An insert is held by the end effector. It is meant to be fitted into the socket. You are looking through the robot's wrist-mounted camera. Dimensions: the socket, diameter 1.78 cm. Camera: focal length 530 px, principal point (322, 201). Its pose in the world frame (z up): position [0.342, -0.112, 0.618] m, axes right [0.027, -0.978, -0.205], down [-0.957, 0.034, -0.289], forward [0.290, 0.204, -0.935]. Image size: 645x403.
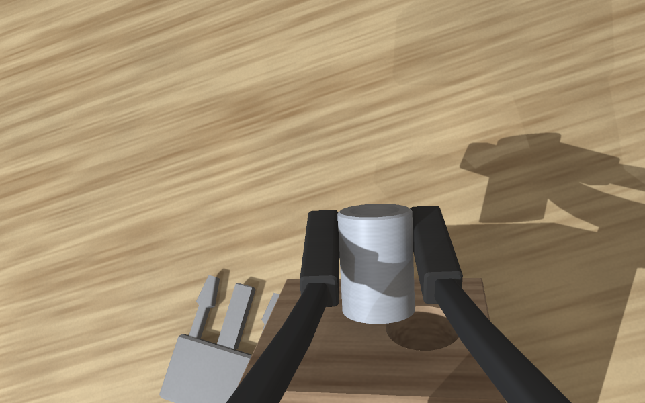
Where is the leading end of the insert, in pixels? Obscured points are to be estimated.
(378, 309)
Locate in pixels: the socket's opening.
(423, 326)
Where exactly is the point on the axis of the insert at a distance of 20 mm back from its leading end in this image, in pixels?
(375, 229)
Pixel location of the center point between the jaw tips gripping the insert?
(373, 221)
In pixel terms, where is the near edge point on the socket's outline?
(426, 350)
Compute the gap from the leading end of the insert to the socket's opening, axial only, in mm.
3.6 mm
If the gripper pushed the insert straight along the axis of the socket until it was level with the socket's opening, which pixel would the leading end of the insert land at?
(379, 321)
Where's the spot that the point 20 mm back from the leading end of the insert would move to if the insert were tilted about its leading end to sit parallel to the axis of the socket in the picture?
(372, 235)
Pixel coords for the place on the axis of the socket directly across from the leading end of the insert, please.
(422, 314)
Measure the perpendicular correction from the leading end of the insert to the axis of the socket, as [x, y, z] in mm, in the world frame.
[-1.1, -10.6, 1.4]
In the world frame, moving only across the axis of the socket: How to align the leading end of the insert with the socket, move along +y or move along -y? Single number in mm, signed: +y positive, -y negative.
-10.6
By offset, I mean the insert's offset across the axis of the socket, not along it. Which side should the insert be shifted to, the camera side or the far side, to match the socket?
The camera side, 2.6 mm.
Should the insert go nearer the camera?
Yes
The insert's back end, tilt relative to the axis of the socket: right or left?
right
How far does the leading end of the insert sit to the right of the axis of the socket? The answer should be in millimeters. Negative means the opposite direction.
-10.4
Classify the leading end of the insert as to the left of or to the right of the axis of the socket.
left
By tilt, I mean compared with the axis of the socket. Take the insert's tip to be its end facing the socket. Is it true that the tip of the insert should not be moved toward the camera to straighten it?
Yes
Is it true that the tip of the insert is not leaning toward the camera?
No
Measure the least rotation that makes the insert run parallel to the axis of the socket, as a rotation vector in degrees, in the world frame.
[-1, -12, 1]
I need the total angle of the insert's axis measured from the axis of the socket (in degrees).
12 deg
